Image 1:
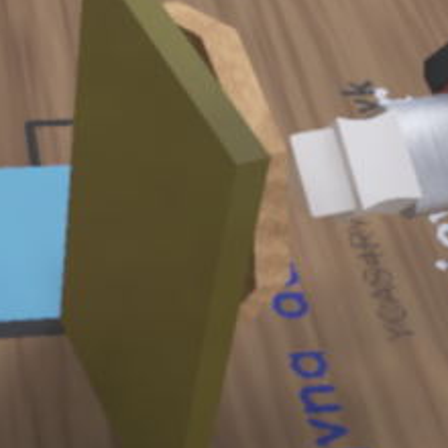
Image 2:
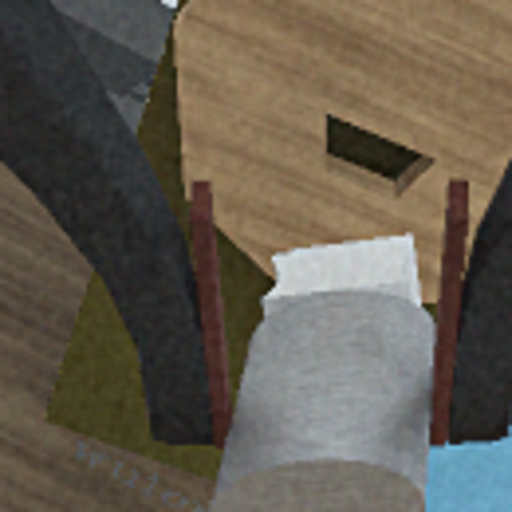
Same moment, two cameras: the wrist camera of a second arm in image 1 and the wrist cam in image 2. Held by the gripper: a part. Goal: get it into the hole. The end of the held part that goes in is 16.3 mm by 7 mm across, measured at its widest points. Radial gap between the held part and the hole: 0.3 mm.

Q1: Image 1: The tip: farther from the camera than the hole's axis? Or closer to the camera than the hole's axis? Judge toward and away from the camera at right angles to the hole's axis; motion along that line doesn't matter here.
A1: farther
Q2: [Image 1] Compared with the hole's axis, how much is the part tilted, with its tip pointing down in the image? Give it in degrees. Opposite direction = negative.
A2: -2.4
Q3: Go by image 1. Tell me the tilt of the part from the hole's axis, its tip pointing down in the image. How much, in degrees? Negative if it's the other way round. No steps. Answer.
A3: -2.4
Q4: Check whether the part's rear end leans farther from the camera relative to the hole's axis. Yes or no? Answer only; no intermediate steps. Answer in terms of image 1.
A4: no
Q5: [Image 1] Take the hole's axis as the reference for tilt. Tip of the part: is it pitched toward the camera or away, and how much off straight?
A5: Away, 2.9°
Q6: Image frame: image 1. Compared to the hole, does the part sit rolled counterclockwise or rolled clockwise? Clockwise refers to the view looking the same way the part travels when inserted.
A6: counterclockwise
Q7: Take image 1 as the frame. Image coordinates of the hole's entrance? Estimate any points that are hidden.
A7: [205, 181]
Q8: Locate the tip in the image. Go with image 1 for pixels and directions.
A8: [294, 181]
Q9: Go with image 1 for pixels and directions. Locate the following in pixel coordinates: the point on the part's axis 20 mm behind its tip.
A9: [388, 163]
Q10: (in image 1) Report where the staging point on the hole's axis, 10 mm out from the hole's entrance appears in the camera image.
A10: [254, 169]
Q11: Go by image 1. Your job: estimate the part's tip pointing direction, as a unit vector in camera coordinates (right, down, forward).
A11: [-0.94, 0.17, -0.28]
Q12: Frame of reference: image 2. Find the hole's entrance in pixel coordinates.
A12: [370, 161]
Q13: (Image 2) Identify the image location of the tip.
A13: [354, 266]
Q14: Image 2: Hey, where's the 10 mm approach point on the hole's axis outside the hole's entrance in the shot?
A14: [370, 192]
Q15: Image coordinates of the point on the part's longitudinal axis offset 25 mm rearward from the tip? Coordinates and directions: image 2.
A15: [340, 354]
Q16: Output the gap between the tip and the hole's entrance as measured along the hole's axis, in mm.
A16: 20
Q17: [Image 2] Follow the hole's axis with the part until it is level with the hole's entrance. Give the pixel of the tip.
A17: [355, 201]
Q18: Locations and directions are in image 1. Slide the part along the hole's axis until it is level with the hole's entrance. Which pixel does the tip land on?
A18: [200, 203]
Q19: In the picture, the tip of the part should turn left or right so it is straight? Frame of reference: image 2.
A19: left
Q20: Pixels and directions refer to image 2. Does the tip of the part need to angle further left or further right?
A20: Further left
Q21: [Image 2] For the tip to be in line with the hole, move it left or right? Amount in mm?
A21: 2 mm right
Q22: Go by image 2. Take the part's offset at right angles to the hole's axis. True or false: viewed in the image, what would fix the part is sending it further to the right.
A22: True
